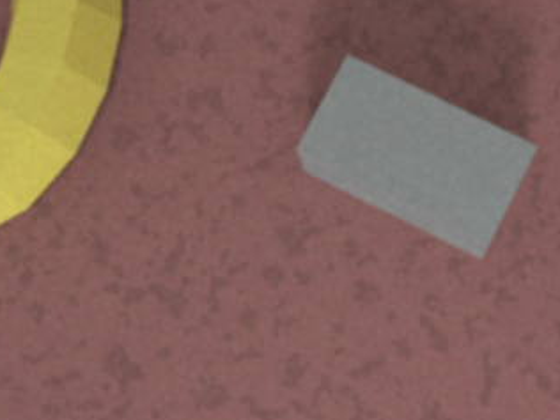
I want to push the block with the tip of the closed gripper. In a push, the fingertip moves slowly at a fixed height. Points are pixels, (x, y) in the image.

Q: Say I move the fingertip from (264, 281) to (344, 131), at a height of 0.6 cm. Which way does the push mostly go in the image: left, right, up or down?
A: up

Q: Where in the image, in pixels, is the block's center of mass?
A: (416, 159)

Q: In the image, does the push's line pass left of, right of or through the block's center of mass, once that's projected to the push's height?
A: Left of it

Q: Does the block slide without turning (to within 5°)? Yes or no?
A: No
